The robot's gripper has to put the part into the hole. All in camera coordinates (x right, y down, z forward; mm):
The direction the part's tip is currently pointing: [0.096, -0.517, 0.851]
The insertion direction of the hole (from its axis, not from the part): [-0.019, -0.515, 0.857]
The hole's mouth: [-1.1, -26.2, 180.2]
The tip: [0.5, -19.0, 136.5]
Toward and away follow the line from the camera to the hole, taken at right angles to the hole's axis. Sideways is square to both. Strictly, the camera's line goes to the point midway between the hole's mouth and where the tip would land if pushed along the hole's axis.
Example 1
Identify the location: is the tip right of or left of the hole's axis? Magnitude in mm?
right, 1.5 mm
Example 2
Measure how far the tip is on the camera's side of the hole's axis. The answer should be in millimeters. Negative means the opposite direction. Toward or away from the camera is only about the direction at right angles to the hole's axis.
16.3
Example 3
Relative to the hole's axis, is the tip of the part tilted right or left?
right
